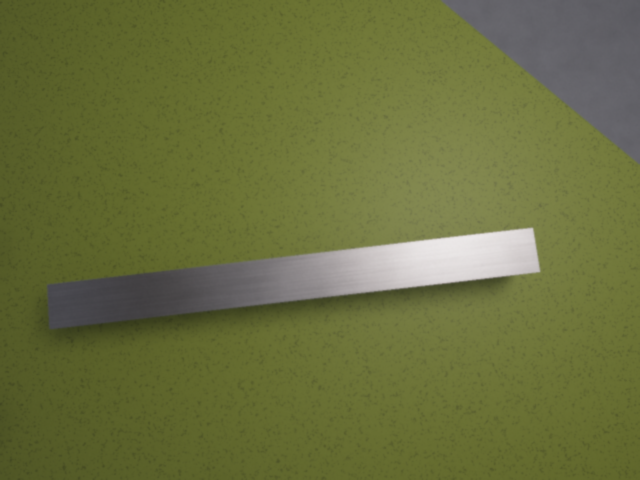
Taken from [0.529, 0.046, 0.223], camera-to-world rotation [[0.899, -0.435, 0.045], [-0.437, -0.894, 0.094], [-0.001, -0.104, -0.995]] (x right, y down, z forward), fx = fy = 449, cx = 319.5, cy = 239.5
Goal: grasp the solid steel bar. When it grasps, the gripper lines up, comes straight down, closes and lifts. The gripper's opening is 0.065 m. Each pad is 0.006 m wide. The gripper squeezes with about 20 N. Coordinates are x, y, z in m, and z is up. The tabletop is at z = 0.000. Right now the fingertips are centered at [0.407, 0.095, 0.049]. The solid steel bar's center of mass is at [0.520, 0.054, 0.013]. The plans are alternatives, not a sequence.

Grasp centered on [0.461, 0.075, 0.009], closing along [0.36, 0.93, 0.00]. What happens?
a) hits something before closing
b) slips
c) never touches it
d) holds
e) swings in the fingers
e

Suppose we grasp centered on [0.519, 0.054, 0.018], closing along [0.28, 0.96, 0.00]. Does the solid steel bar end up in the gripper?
Yes

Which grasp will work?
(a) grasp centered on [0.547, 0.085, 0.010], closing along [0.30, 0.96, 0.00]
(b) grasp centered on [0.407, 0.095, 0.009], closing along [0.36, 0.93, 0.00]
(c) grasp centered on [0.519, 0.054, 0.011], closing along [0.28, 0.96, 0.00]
(c)

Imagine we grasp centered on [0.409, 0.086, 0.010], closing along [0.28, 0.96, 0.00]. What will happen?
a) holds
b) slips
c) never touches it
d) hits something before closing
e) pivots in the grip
c

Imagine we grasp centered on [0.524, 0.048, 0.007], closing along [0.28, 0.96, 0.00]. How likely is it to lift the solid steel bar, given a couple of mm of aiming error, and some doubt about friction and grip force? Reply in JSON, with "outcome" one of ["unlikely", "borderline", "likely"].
{"outcome": "likely"}

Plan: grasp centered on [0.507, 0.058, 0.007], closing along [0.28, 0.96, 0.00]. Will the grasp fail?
No.
